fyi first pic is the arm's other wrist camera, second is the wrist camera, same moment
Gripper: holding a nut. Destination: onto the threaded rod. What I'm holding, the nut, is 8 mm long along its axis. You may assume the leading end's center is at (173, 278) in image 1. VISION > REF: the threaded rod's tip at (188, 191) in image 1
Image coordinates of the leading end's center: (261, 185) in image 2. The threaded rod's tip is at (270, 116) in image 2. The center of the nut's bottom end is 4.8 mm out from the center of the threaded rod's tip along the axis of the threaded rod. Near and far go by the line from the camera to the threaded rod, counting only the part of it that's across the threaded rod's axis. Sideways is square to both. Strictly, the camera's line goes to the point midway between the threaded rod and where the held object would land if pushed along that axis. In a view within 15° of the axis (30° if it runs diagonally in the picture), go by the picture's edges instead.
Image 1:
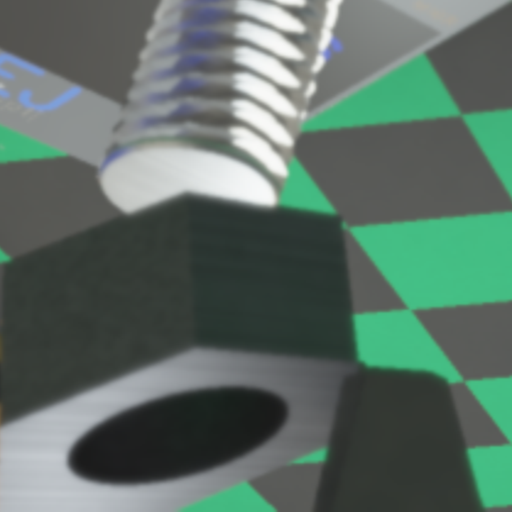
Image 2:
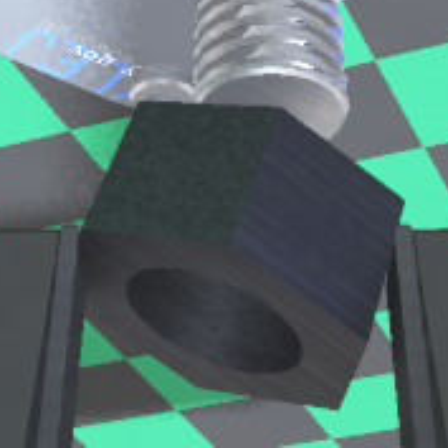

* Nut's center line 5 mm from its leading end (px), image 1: (177, 369)
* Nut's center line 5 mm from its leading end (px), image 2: (233, 263)
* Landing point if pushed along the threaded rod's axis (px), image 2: (260, 114)
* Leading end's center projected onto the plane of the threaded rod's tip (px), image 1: (200, 195)
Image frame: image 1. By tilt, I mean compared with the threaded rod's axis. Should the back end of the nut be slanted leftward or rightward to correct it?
It should be slanted leftward.
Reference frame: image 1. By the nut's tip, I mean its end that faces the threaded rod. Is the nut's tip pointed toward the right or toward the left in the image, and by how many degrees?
Toward the left, 18°
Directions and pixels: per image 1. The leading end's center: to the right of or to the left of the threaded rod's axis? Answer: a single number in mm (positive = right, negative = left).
0.7
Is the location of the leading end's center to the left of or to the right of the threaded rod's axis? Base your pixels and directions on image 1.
Right
